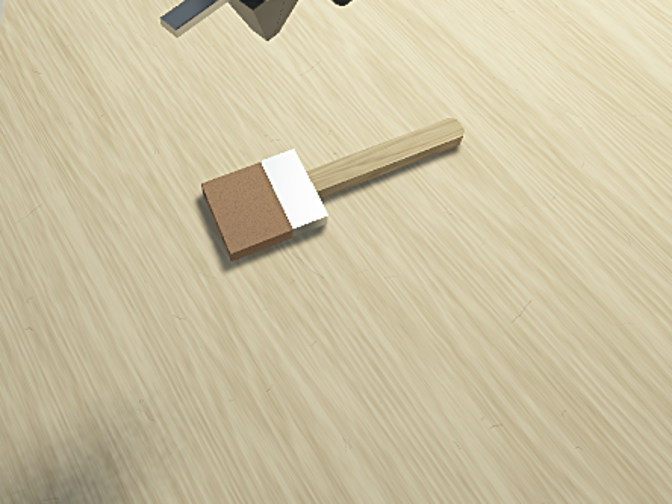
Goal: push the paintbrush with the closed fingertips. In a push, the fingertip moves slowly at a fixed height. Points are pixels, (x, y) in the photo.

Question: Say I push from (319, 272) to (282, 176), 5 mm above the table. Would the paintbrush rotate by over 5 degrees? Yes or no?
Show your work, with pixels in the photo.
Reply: In the photo, it goes mostly up.
The center of mass is at (311, 185).
The push's line passes left of the center of mass.
Pushing up, left of the center of mass, turns it clockwise.
Answer: Yes
